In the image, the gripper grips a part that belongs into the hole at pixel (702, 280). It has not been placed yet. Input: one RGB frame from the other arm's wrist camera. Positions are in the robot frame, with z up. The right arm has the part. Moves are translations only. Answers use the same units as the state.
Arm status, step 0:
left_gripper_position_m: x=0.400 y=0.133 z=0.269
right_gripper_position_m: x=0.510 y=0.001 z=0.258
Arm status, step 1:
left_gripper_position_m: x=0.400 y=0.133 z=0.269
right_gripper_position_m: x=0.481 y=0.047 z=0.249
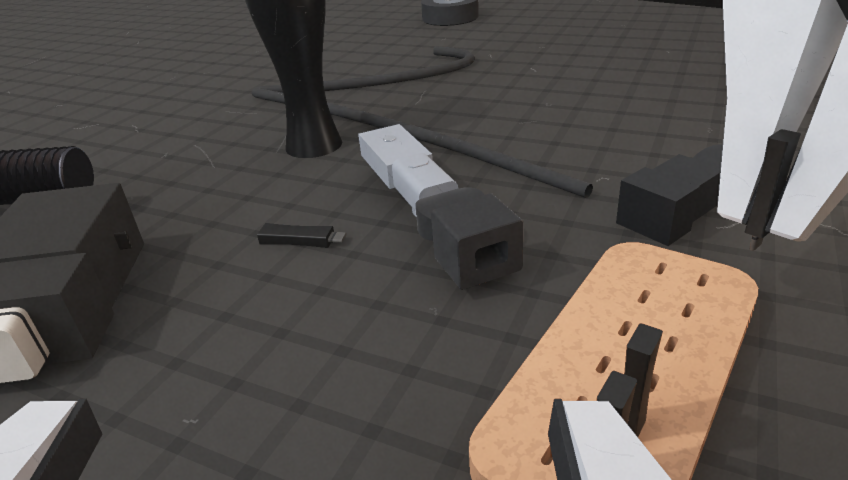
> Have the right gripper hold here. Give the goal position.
x=0.481 y=0.047 z=0.249

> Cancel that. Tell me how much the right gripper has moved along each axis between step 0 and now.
x=-0.029 y=0.046 z=-0.009
